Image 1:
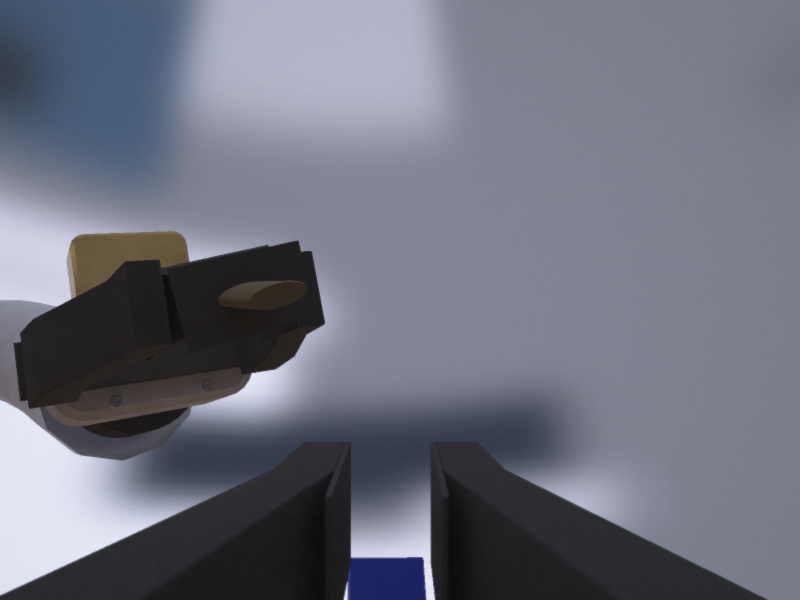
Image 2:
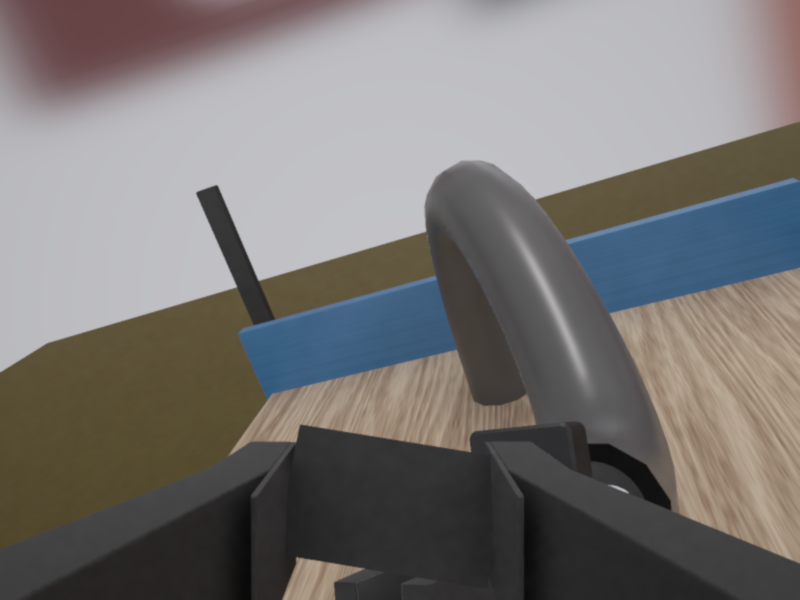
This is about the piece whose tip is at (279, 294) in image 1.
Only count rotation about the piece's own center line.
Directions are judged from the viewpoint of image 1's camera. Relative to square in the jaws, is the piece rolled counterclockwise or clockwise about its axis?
counterclockwise
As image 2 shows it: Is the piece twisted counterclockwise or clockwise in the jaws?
clockwise
